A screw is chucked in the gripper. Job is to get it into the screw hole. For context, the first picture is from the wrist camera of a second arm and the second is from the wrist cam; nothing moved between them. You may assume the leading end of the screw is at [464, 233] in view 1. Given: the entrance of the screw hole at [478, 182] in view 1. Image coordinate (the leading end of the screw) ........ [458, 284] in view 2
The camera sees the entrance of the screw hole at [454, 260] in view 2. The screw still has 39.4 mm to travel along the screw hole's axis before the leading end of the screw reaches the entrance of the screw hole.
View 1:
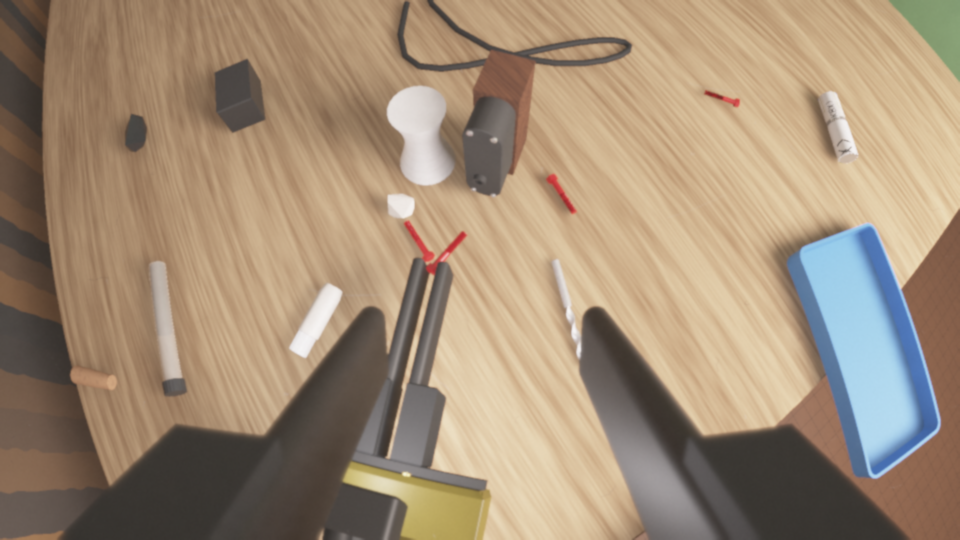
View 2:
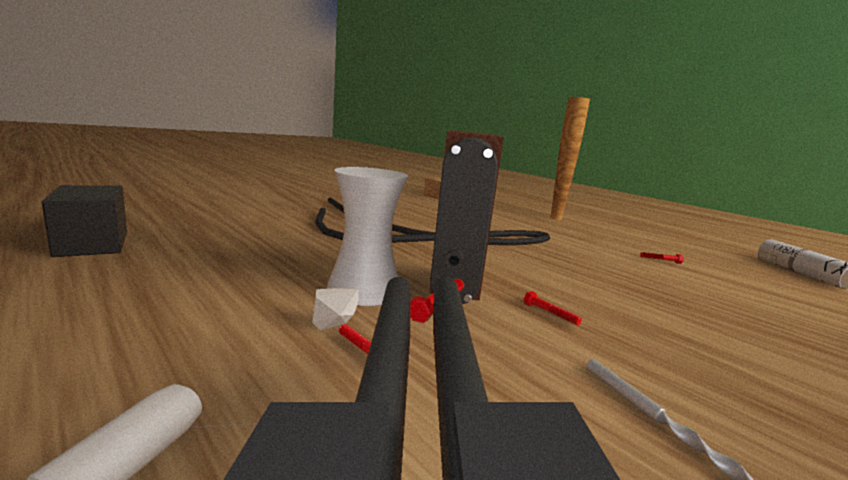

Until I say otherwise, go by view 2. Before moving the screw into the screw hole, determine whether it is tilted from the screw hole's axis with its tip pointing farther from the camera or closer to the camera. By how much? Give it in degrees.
1° farther

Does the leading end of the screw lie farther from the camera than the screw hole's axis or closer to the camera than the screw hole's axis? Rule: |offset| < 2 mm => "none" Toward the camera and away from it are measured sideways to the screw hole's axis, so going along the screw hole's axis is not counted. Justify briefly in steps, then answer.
View 2: tip at [458, 284], screw hole at [454, 260]
View 1: tip at [464, 233], screw hole at [478, 182]
Let g be the gap along the axis, d the offset away from view 2's camera, and s the offset to the right in view 2
s ≈ 3.9 mm
In view 2 it looks 9.0 mm out along the axis: 0.32 g + 0.95 d - 0.03 s = 9.0
In view 1 it looks 33.6 mm out along the axis: 0.9 g + 0.43 d - 0.05 s = 33.6
Solving: g = 39.3 mm, d = -3.6 mm
Answer: Closer

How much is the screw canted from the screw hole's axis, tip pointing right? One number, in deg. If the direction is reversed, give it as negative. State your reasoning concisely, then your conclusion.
Tip at [458, 284]
30 mm back along its center line: [423, 307]
If it were straight, that would be at [452, 317]
The difference has a component of 31.1 px left
At about 2.99 px/mm, that's 31.1 / 2.99 = 10.4 mm
Its back end leans asin(10.4 / 30) = 20° that way, so its tip points right
Answer: 20

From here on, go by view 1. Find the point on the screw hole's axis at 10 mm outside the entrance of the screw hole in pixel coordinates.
[473, 194]

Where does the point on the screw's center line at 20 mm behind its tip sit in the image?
[444, 255]

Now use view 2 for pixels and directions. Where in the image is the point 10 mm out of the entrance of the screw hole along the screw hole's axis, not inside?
[452, 267]

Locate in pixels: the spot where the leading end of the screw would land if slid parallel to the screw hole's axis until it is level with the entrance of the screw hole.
[463, 255]

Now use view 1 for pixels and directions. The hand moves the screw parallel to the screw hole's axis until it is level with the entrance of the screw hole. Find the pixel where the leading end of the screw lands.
[484, 181]

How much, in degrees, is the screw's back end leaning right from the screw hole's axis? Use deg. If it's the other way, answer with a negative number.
-20

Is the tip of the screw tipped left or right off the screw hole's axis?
Right

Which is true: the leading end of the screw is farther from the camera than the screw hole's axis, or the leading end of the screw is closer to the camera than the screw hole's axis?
Closer
